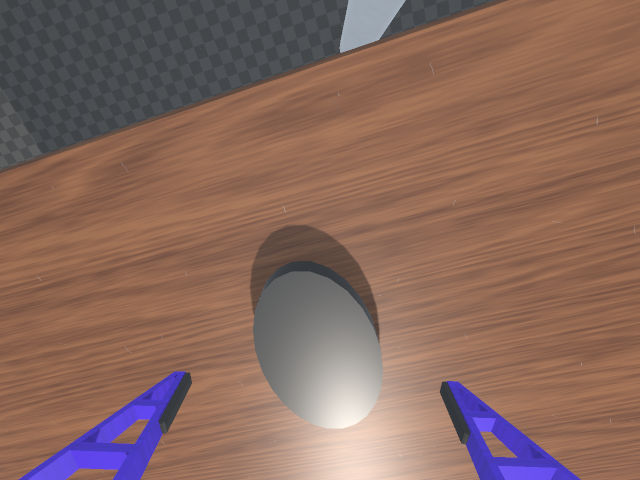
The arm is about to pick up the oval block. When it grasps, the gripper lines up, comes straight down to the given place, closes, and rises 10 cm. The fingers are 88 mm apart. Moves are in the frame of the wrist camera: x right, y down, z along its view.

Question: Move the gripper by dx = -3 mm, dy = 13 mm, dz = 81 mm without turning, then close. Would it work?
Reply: Yes.
